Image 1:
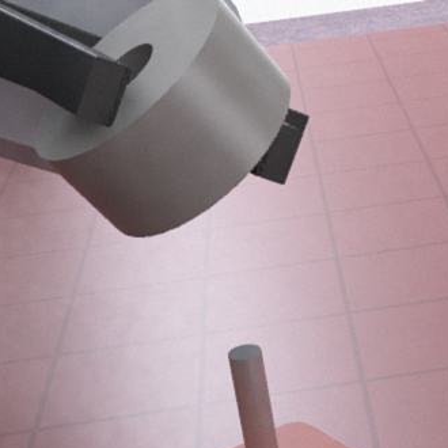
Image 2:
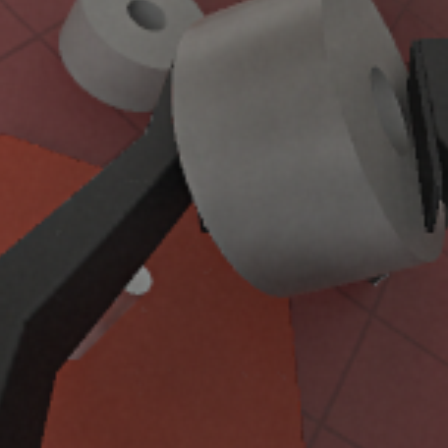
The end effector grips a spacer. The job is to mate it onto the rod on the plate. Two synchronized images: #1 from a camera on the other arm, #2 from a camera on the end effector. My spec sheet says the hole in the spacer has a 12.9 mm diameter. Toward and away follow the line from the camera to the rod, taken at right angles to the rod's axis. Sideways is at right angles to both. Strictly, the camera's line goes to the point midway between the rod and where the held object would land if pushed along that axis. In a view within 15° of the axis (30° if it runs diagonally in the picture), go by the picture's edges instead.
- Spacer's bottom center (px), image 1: [200, 150]
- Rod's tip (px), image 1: [244, 352]
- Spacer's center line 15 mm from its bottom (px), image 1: [145, 92]
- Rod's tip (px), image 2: [133, 277]
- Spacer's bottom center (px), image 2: [254, 154]
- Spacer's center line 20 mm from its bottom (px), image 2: [386, 112]
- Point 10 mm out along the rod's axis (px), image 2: [154, 253]
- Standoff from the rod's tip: 42 mm
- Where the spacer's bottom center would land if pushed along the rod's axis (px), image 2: [142, 279]
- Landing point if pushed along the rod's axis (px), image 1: [237, 355]

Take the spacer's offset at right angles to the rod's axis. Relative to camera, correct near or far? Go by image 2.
Near
